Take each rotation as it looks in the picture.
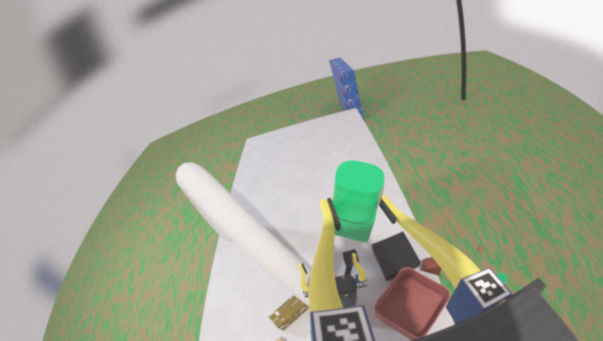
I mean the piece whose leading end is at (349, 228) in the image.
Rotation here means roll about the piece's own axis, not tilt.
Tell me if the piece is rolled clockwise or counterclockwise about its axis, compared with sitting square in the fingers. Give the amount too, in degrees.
Clockwise, 25 degrees
